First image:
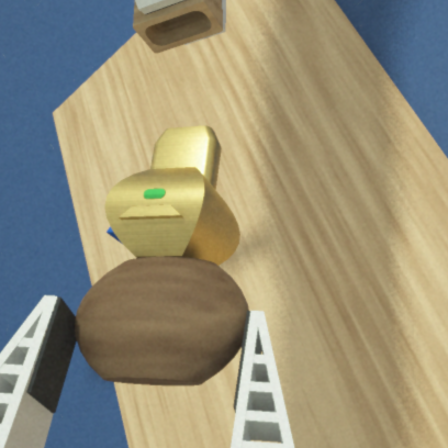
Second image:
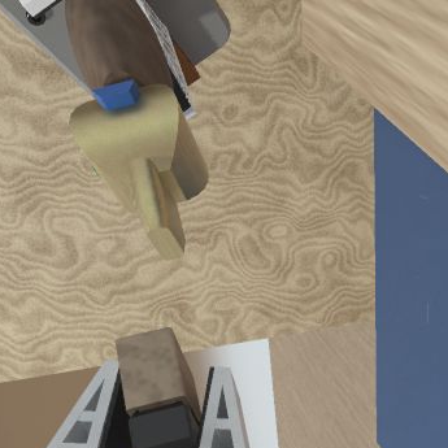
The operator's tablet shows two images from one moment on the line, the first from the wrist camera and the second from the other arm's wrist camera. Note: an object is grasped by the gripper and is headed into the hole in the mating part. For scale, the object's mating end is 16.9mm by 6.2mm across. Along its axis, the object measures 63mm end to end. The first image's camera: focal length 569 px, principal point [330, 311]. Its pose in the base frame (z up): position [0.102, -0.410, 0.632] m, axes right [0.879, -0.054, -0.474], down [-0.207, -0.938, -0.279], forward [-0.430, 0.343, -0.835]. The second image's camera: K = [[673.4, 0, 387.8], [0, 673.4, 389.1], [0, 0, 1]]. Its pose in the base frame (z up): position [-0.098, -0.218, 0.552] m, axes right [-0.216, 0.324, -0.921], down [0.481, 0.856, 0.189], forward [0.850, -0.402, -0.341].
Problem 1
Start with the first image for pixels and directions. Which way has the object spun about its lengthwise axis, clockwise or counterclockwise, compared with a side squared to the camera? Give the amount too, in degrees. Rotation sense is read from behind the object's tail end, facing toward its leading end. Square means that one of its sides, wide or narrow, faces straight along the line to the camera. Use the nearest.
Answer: 30 degrees counterclockwise
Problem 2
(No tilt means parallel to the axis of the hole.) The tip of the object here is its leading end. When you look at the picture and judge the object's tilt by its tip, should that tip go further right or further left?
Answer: The tip should go further left.
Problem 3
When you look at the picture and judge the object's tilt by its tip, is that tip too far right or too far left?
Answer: The tip is too far right.
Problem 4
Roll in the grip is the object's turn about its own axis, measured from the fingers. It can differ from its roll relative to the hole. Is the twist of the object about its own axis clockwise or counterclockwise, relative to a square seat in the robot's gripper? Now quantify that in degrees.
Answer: 14 degrees counterclockwise
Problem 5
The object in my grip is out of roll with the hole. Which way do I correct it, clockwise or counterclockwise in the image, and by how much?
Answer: Counterclockwise, by 7°.
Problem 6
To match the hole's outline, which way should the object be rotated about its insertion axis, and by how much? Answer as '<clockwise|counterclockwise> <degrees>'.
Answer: counterclockwise 7
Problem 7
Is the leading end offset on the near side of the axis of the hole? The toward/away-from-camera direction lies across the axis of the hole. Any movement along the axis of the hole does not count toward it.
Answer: No
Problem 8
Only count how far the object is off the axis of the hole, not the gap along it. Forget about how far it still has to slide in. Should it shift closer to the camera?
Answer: Yes
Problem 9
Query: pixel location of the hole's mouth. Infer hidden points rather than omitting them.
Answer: [178, 28]
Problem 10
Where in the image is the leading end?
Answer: [190, 132]
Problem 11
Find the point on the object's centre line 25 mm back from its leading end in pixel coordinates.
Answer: [176, 223]
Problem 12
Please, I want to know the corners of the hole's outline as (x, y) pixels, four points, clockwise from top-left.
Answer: [140, 29], [201, 8], [215, 28], [156, 48]
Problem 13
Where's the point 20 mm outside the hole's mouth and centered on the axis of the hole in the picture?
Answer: [176, 92]
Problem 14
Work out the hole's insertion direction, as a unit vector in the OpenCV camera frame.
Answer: [-0.06, -0.94, 0.32]
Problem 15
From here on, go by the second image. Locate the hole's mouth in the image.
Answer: [157, 360]
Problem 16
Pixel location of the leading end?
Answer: [166, 244]
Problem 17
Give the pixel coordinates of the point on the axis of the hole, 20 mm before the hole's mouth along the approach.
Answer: [141, 278]
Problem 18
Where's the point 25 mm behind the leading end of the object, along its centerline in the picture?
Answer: [143, 148]
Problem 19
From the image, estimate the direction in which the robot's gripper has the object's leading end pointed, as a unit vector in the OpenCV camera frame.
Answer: [0.29, 0.91, -0.28]
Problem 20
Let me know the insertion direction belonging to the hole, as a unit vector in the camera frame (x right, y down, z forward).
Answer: [0.30, 0.86, -0.41]
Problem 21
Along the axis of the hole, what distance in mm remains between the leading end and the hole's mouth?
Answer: 27.4 mm
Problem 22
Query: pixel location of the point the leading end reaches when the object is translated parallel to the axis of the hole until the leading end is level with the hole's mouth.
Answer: [189, 353]
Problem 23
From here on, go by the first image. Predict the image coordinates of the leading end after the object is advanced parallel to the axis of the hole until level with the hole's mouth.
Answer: [191, 45]
